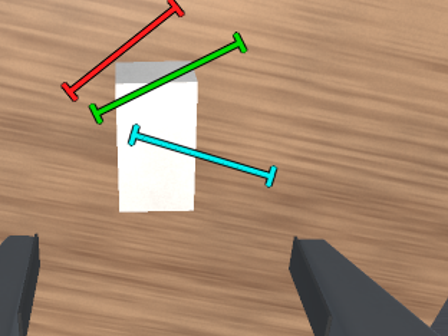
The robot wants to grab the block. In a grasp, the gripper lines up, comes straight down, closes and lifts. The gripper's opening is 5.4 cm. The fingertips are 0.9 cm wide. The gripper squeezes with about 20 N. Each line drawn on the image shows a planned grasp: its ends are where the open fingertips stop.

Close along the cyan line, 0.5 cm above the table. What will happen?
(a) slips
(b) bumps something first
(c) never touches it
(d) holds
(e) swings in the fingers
b
